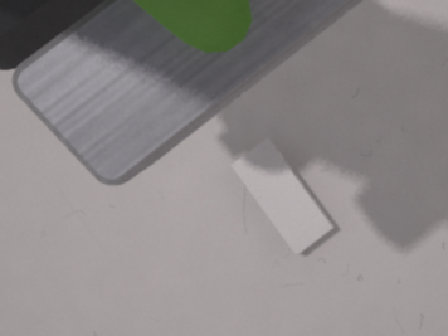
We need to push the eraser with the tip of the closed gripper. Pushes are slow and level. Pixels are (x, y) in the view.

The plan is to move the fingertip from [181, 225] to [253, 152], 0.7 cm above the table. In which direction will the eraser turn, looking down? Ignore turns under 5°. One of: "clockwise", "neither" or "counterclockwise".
clockwise
